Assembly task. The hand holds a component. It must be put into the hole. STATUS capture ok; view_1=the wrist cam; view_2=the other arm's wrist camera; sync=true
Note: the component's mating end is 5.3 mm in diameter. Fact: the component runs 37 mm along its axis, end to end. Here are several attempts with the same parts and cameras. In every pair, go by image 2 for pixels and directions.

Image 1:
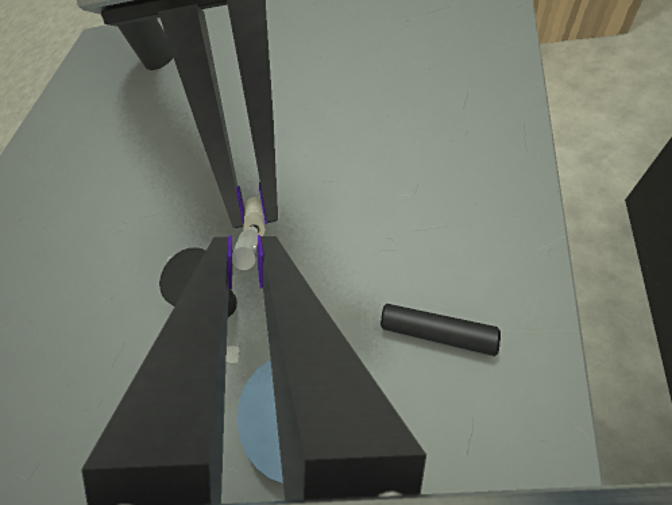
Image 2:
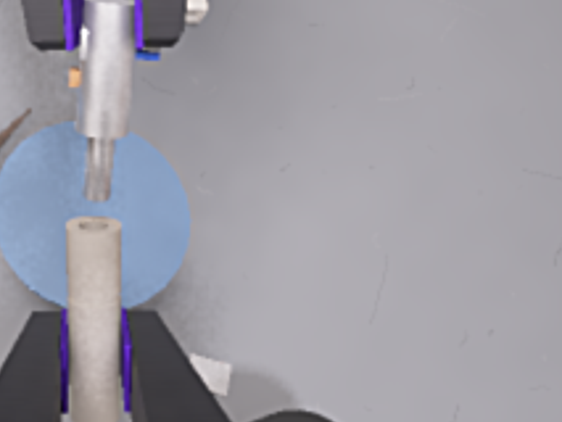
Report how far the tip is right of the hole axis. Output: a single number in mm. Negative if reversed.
0.7
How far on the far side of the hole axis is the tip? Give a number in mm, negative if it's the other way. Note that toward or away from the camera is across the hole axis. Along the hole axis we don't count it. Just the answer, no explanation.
-1.7
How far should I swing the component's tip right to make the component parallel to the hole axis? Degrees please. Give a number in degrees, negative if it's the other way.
5
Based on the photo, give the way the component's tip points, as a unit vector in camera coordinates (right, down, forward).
[-0.09, 0.90, 0.42]

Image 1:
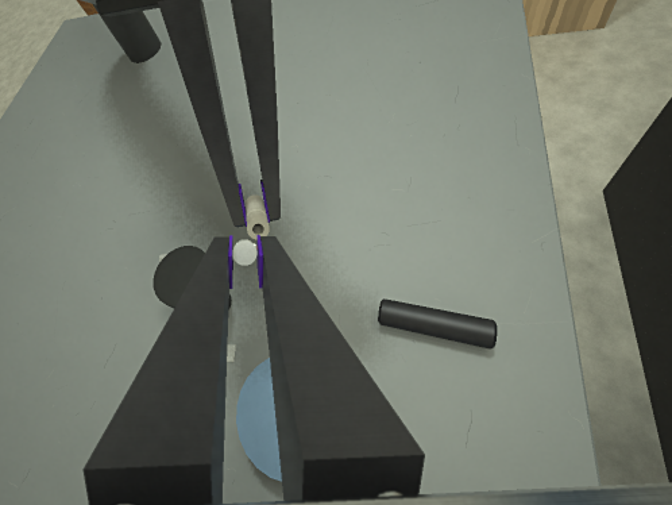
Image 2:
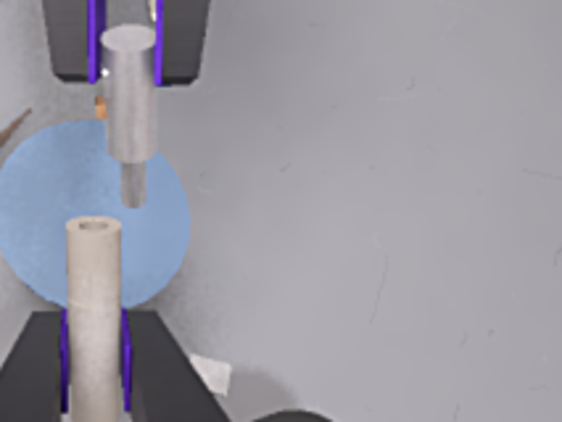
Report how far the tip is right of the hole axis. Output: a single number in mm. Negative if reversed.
8.2
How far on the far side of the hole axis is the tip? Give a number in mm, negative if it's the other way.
8.3
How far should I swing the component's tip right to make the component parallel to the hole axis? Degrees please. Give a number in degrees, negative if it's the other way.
-2
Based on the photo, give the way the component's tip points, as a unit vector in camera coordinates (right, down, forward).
[0.04, 0.74, 0.67]

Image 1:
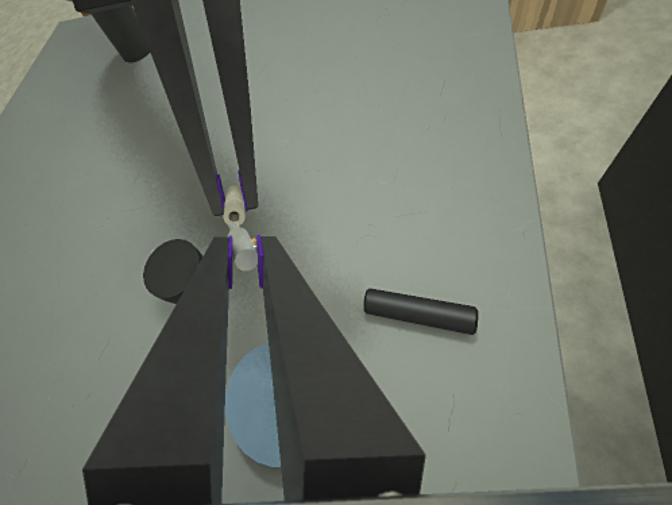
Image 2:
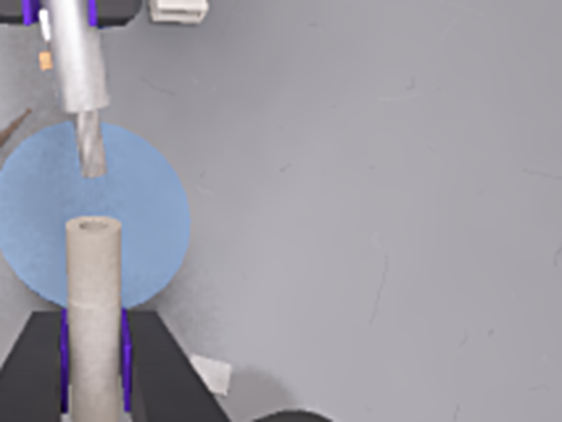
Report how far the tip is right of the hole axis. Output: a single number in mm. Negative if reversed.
0.3
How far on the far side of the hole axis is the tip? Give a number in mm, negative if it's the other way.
1.8
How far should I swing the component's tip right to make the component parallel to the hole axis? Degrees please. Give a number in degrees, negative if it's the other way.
-8
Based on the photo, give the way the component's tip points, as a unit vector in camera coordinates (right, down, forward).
[0.14, 0.94, 0.32]
